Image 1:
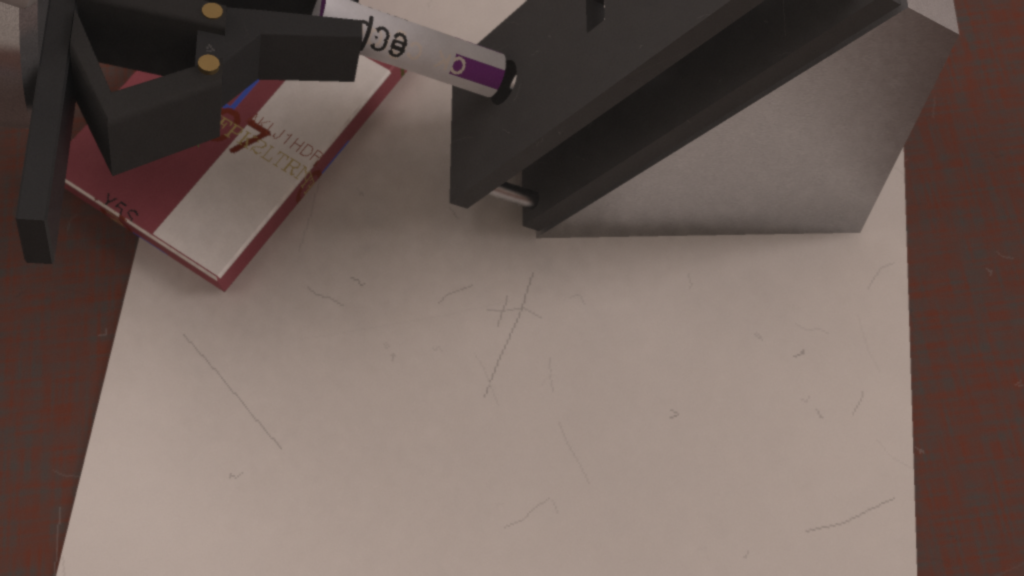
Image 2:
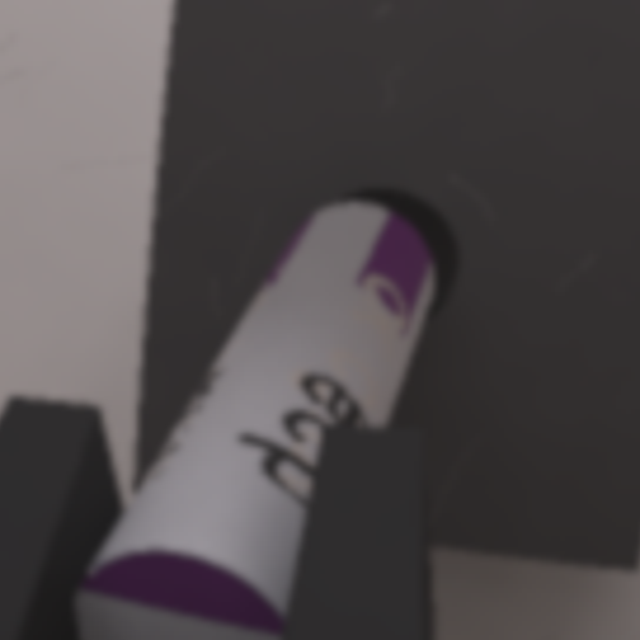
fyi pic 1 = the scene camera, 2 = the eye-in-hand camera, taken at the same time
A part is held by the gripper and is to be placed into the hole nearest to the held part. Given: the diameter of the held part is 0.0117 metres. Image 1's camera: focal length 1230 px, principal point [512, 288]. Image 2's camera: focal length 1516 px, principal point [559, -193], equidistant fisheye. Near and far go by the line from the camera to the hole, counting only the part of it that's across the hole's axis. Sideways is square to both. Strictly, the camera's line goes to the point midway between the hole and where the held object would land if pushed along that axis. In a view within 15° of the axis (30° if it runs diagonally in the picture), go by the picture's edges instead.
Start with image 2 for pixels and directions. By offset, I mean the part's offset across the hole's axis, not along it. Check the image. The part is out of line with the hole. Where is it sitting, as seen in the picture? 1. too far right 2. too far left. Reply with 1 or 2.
2
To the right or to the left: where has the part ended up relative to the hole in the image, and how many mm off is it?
To the left, 1.4 mm
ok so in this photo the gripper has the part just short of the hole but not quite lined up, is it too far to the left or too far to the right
too far to the left
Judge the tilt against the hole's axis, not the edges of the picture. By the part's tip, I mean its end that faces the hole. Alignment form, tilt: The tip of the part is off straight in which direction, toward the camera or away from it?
The tip is off straight by 7° toward the camera.
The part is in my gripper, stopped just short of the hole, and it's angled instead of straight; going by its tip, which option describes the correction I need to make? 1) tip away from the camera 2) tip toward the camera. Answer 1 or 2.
1
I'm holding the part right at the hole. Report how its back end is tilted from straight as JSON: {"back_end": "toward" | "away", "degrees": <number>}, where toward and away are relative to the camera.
{"back_end": "away", "degrees": 7}
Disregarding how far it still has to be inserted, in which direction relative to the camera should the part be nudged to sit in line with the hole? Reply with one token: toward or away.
toward
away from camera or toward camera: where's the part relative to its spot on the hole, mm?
away from camera, 0.9 mm
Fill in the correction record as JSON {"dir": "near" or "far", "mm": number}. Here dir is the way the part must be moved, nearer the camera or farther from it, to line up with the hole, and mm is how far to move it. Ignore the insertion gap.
{"dir": "near", "mm": 0.9}
